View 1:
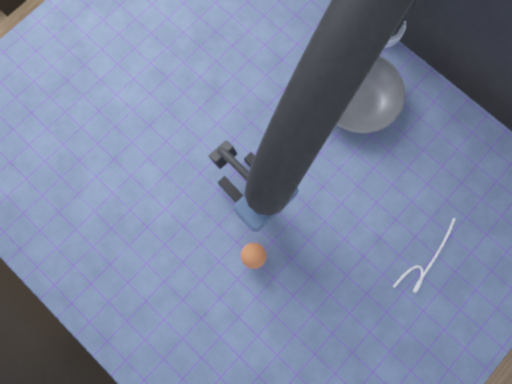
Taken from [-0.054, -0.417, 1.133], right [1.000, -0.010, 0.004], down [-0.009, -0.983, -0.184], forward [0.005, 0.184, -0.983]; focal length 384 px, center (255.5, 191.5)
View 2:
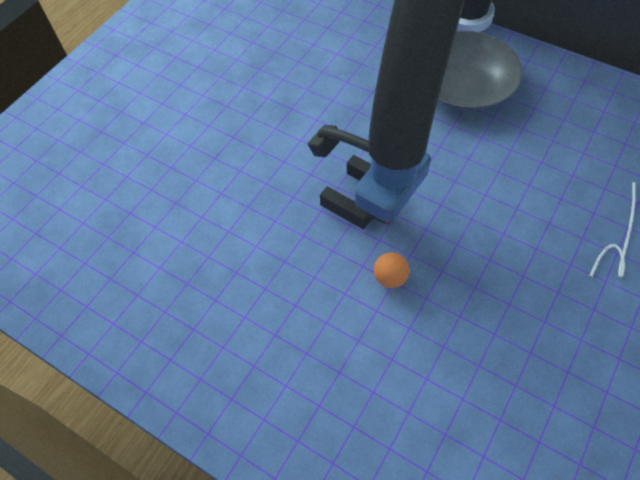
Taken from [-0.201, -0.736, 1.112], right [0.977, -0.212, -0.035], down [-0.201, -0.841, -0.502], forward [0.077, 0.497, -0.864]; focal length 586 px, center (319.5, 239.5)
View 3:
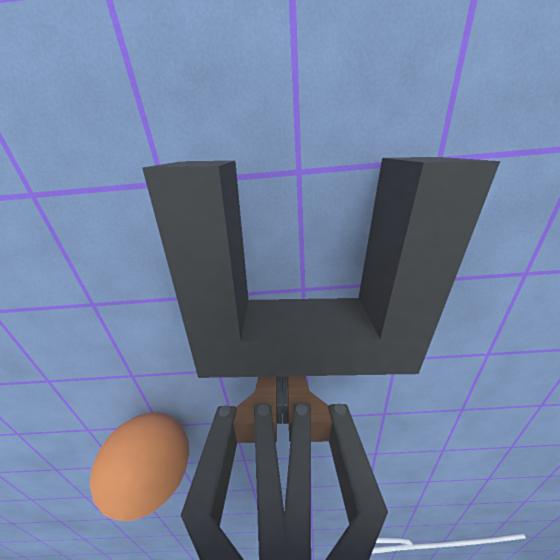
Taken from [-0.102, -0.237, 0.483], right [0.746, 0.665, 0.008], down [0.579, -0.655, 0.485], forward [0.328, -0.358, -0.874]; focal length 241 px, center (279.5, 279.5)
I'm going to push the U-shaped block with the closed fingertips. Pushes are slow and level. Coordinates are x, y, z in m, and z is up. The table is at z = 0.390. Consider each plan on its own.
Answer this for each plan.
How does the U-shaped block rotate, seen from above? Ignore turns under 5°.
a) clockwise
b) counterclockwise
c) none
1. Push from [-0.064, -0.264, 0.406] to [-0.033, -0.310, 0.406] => c
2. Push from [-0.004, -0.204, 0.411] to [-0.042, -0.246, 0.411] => c
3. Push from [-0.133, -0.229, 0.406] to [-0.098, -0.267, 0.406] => b
